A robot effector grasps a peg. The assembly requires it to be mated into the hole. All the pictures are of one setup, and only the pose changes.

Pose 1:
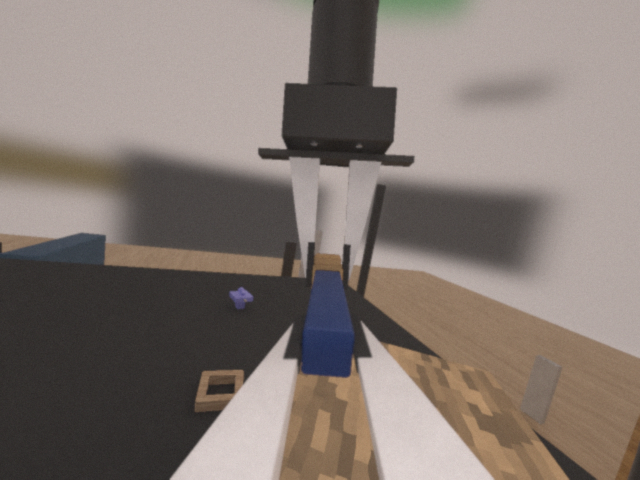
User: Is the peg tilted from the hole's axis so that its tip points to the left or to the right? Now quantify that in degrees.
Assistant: 0°
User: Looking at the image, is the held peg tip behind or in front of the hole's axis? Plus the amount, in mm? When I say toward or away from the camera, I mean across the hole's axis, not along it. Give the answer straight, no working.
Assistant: 0.0 mm
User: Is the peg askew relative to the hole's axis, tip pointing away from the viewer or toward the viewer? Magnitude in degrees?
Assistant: 0°
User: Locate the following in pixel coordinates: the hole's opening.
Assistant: [326, 282]

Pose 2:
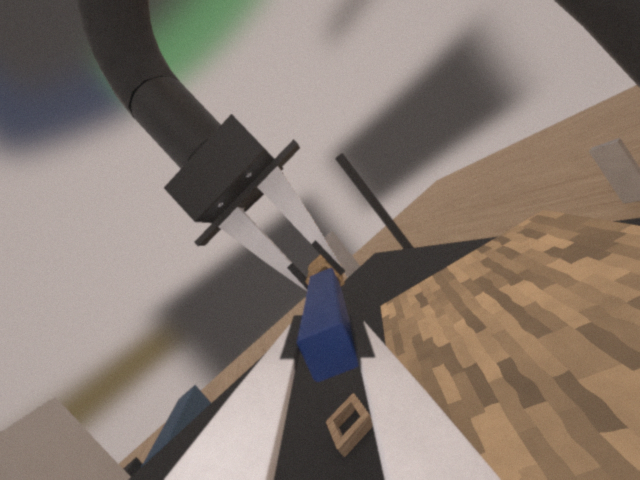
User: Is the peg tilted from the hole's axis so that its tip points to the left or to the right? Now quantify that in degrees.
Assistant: left, 1°
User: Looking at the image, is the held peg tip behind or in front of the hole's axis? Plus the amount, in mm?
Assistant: in front, 2.1 mm
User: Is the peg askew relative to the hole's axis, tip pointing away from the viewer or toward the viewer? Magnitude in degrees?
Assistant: 0°
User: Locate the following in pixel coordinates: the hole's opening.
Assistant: [325, 282]

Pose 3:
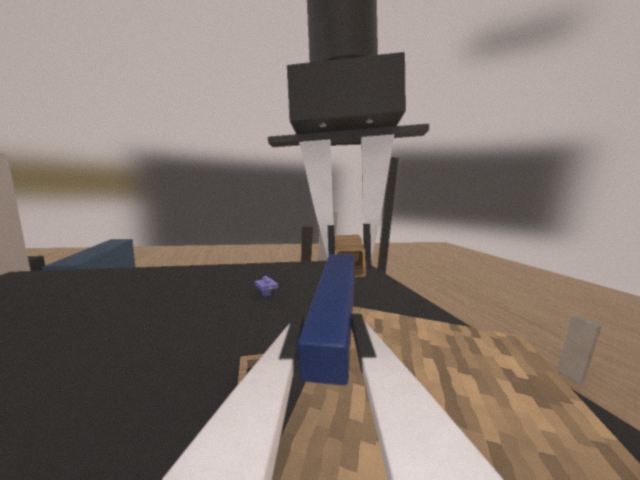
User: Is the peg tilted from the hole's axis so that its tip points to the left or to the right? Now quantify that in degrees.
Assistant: right, 5°
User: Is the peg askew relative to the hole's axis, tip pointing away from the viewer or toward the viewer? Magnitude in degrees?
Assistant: toward, 6°
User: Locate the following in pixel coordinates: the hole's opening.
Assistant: [350, 263]

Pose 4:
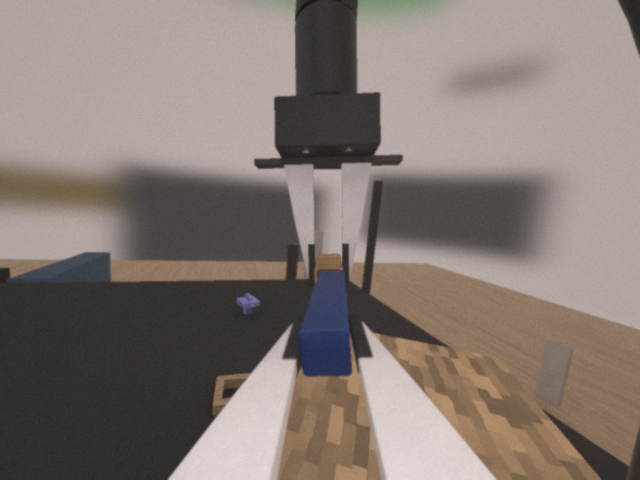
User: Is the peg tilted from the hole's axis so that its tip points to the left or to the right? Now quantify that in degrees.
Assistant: right, 3°
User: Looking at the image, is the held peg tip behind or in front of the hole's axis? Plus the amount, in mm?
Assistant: in front, 2.1 mm
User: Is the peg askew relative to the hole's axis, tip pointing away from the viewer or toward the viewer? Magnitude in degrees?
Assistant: 0°
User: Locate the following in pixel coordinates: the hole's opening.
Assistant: [328, 281]

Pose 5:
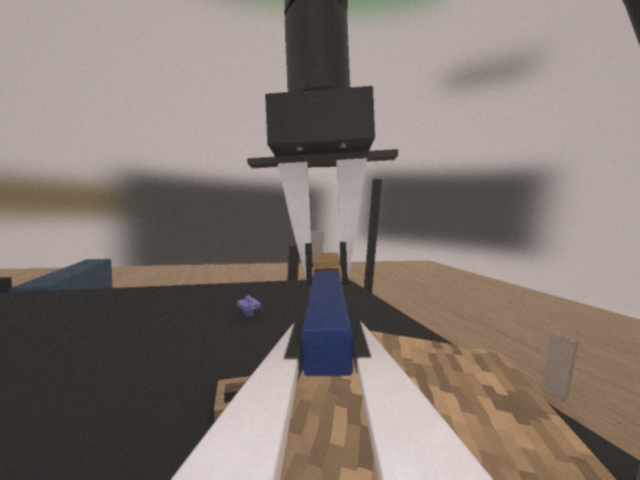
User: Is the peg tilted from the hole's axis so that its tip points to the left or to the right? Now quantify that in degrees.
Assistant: 0°
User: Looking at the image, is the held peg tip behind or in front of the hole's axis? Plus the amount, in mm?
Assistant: 0.0 mm
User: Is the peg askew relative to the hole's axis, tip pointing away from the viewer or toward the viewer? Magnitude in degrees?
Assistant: 0°
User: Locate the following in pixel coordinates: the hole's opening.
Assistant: [327, 280]
